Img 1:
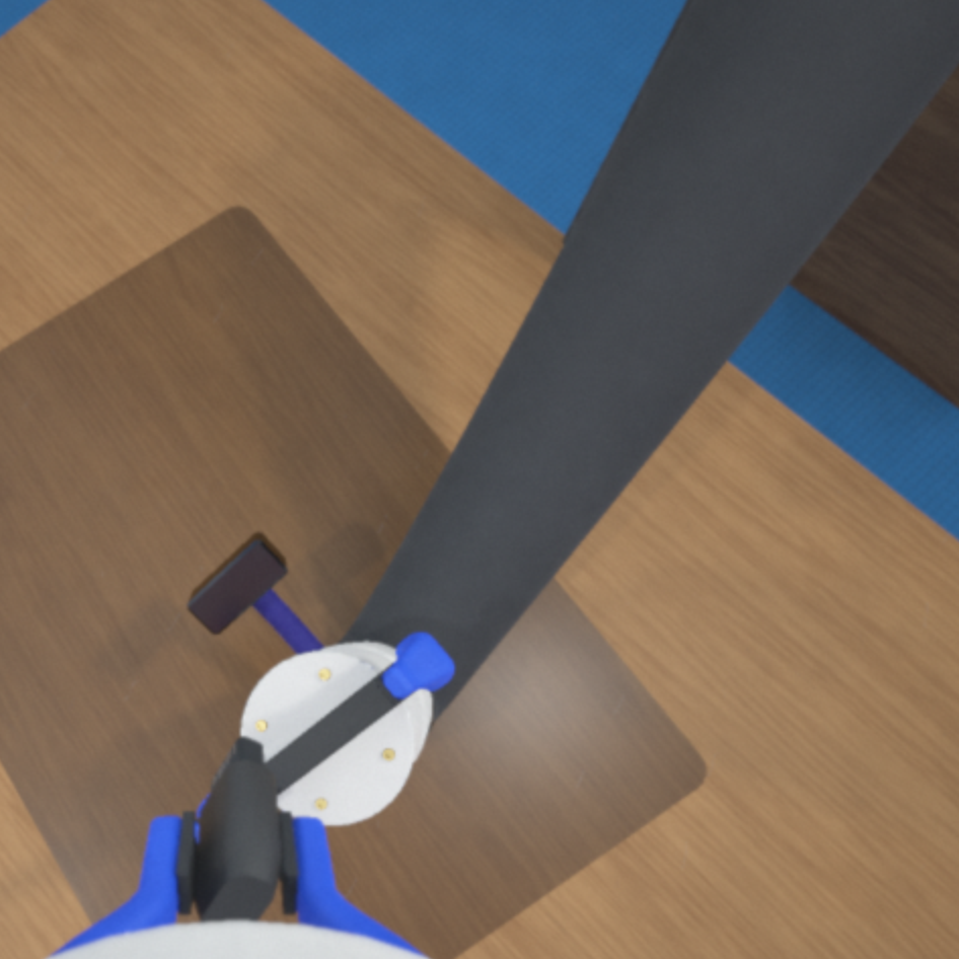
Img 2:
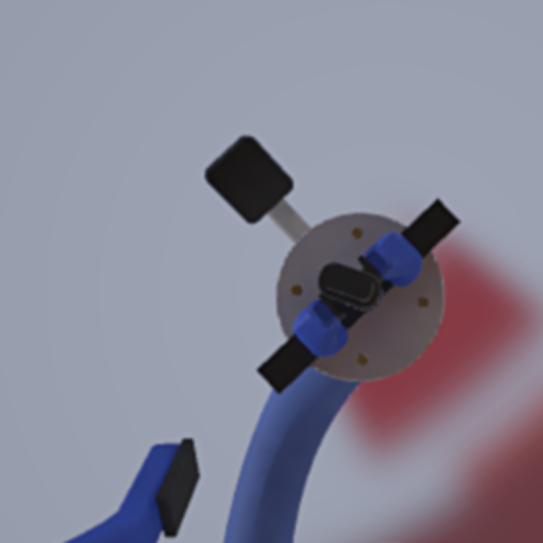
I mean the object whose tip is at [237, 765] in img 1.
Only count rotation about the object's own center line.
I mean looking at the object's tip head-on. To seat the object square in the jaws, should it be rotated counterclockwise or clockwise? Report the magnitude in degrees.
27° clockwise
